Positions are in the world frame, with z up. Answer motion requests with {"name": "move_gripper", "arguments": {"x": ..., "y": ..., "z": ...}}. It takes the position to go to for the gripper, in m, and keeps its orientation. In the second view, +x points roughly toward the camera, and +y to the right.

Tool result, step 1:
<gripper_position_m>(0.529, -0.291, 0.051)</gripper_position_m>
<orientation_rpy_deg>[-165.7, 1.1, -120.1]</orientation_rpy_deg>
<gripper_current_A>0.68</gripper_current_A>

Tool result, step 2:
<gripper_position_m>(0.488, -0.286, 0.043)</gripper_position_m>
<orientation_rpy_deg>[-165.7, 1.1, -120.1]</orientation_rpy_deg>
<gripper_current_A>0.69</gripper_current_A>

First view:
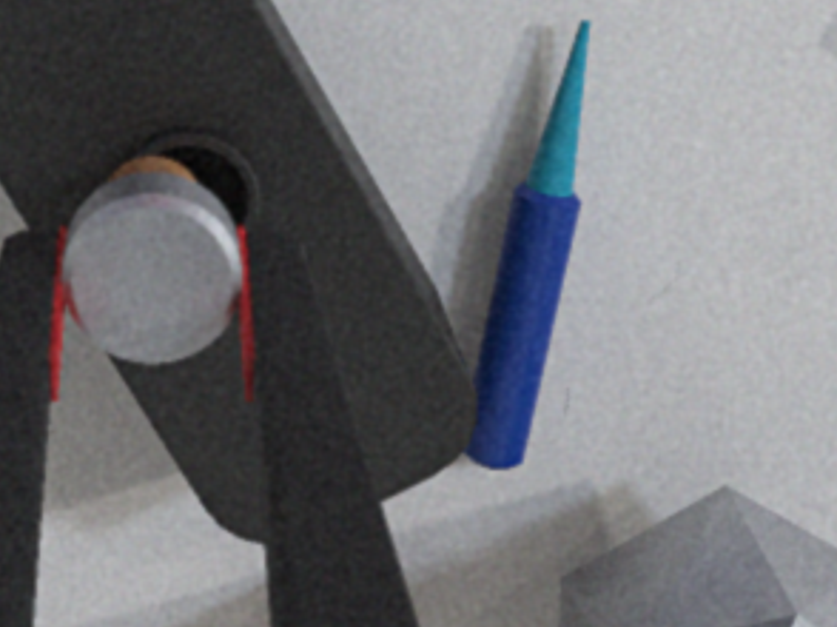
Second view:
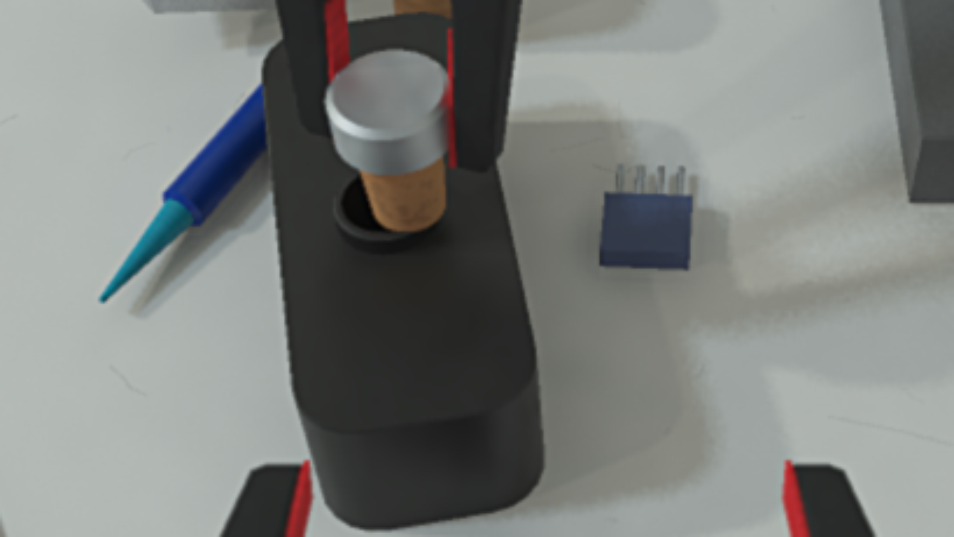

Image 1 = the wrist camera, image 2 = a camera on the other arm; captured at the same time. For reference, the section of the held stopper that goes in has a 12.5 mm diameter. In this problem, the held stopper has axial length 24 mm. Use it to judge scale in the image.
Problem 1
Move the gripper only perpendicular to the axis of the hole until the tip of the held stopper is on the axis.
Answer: {"name": "move_gripper", "arguments": {"x": 0.486, "y": -0.290, "z": 0.043}}
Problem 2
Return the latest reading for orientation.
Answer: [-165.7, 1.1, -120.1]
